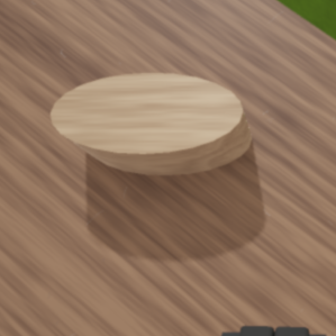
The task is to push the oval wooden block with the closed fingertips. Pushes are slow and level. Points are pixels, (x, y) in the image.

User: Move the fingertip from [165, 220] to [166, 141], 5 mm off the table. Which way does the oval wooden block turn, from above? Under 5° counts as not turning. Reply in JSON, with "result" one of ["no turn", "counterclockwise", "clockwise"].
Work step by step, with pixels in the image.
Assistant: In the image, it goes mostly up.
The center of mass is at [158, 126]. Projected to the push's height, it's at [166, 136].
The push's line passes through the center of mass.
Pushing up, through the center of mass, slides it with almost no turn.
Answer: {"result": "no turn"}
